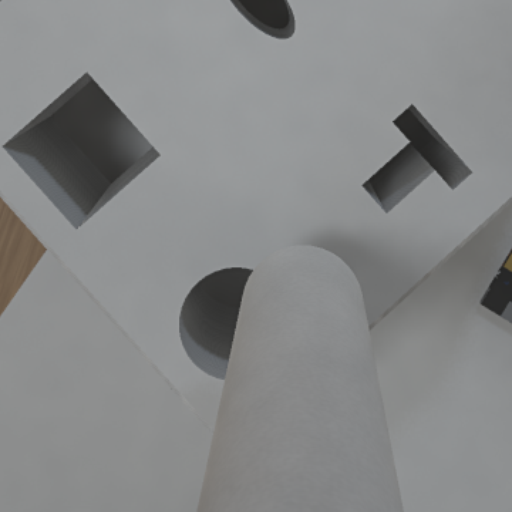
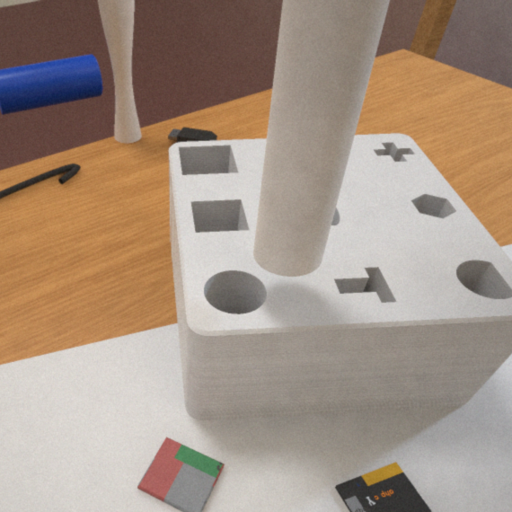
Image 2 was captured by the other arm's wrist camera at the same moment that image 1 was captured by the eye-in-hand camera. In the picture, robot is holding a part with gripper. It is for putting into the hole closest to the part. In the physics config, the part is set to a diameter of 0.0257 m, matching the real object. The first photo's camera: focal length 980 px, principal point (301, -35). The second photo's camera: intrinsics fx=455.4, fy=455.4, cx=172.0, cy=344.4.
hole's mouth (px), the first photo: (235, 324)
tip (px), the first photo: (302, 306)
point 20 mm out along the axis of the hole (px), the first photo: (233, 357)
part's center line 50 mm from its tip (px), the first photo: (301, 404)
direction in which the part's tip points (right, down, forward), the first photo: [0.00, 0.03, 1.00]
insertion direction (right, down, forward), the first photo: [-0.04, 0.02, 1.00]
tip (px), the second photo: (287, 254)
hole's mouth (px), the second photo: (235, 291)
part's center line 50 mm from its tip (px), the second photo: (312, 118)
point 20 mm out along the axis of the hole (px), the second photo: (240, 253)
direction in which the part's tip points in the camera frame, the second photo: [0.04, 0.67, 0.75]
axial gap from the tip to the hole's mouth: 19.7 mm
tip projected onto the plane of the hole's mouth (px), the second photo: (278, 292)
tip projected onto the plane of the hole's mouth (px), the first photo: (299, 278)
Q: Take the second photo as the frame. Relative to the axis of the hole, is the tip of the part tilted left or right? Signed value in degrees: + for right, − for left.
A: 1.9
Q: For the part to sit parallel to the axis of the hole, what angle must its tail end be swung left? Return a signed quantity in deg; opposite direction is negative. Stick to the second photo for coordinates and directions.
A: -1.9
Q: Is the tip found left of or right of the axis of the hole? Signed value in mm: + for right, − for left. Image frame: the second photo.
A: 17.6
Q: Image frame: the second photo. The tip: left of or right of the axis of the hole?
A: right
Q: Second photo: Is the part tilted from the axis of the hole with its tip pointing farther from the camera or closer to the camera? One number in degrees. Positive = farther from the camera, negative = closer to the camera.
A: -1.8
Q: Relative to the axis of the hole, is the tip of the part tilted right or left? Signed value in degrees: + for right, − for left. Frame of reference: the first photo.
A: 2.5
